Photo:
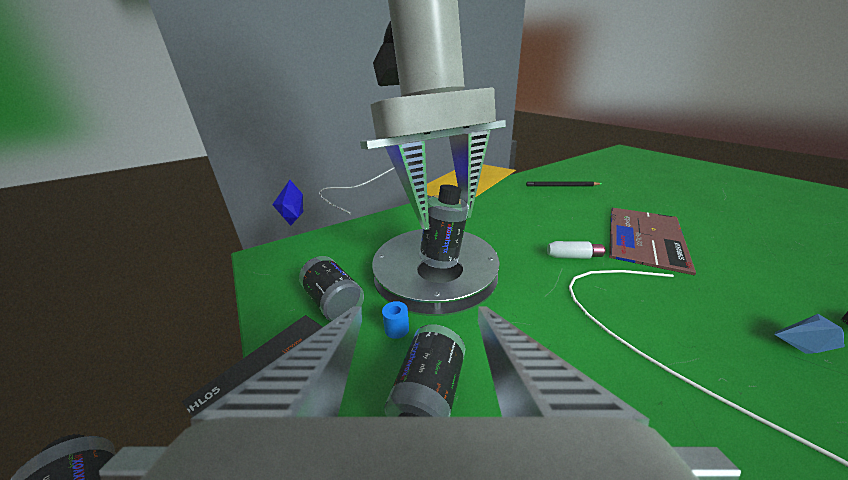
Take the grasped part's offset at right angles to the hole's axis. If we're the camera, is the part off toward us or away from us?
away from us
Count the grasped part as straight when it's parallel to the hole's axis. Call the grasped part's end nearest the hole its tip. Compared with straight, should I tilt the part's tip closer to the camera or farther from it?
Farther from the camera.
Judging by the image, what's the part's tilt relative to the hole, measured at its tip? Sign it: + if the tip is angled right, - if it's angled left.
-10°
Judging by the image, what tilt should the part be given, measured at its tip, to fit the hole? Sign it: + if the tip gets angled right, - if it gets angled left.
10°
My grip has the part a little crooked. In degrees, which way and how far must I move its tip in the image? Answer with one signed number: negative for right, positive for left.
-10°
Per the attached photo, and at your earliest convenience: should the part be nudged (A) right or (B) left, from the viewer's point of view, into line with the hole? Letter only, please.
A
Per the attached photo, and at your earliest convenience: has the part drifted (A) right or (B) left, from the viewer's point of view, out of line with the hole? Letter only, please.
B
